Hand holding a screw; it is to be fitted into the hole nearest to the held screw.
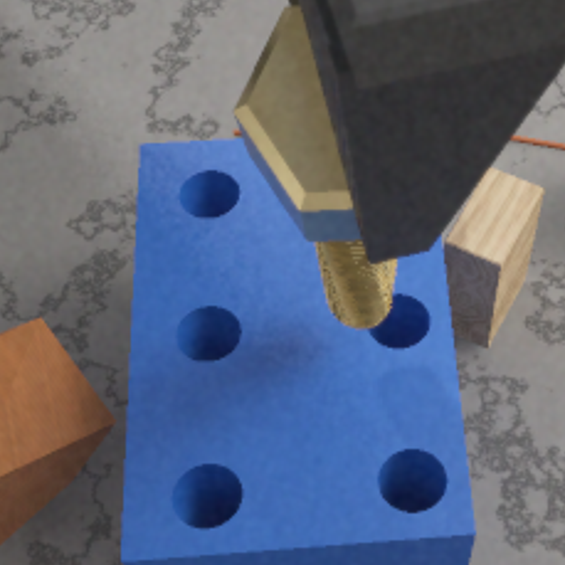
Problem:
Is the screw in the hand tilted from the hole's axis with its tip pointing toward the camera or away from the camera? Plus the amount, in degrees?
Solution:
Away, 22°
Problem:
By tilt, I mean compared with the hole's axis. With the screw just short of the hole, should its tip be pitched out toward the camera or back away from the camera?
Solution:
Out toward the camera
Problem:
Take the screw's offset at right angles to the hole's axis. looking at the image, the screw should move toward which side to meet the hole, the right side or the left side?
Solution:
the right side
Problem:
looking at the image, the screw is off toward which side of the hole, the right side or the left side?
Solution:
the left side
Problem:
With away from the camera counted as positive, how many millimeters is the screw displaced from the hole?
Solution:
-3.1 mm
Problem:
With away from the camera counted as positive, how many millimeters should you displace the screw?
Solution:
3.1 mm
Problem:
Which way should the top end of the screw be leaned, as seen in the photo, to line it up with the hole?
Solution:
Left
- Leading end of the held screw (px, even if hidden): (359, 297)
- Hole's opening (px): (398, 321)
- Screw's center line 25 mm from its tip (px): (358, 273)
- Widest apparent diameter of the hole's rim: 64 px
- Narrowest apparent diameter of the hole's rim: 54 px
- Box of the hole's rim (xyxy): [366, 294, 430, 348]
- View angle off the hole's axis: 34°
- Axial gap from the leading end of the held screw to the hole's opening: 18.0 mm
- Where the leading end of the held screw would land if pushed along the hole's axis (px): (363, 331)
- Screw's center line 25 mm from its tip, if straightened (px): (353, 241)
